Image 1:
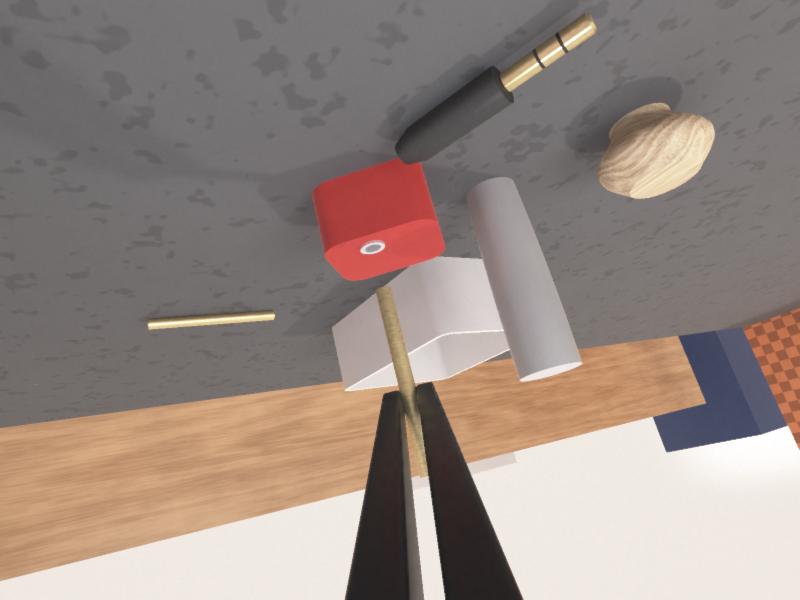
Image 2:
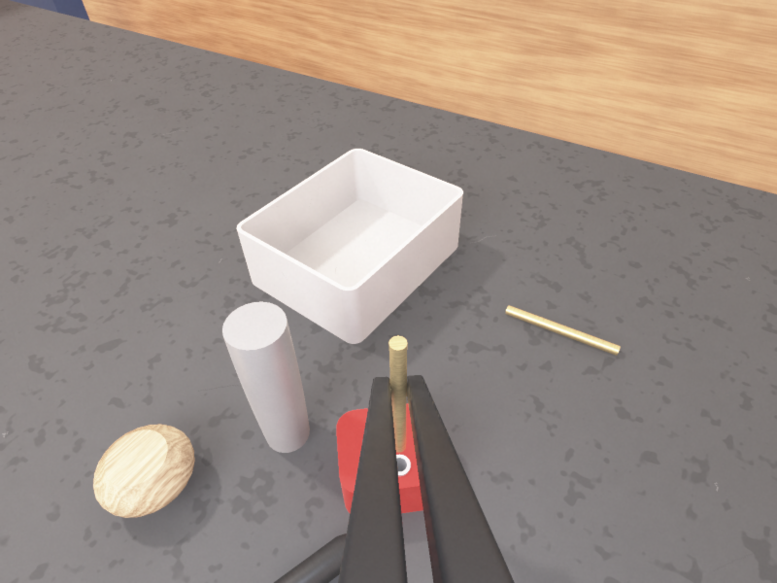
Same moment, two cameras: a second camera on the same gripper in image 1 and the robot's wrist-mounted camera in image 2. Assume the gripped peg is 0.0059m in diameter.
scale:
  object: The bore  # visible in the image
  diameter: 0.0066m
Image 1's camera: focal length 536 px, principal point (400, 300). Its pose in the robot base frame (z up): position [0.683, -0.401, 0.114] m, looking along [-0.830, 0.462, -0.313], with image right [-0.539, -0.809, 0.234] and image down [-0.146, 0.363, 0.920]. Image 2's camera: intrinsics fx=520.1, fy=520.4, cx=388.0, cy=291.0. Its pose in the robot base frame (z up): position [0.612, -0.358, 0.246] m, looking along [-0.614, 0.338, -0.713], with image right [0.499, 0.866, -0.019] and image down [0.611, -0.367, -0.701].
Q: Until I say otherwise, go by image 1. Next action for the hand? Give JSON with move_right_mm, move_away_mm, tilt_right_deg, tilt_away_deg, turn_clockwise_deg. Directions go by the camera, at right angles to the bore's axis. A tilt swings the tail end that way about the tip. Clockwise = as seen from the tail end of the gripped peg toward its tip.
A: {"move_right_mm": -0.1, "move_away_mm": 0.2, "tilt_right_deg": 0, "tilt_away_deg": 0, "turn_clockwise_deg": 0}
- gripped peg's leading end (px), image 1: (383, 289)
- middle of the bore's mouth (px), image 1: (372, 248)
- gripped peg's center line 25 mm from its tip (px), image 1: (398, 352)
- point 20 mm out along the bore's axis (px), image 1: (384, 296)
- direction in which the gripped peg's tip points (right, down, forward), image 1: [-0.23, -0.92, 0.31]
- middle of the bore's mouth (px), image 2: (399, 464)
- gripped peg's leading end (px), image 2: (399, 445)
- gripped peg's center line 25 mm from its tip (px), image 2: (398, 414)
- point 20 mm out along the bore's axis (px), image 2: (399, 442)
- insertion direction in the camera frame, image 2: [0.02, 0.70, 0.71]
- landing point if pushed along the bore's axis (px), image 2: (399, 465)
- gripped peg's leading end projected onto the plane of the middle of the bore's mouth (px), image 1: (373, 248)
